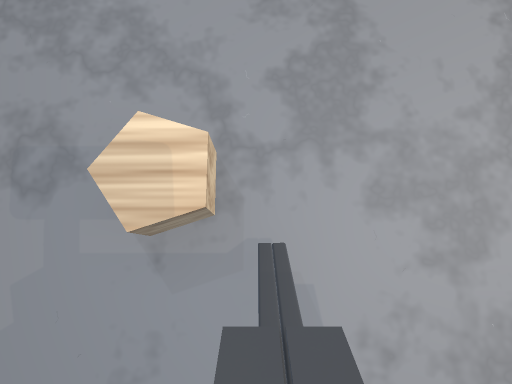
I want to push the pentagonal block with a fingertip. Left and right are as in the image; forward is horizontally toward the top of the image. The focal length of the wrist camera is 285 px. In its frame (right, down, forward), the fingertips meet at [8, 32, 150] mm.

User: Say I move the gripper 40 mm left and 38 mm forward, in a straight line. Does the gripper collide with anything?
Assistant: Yes
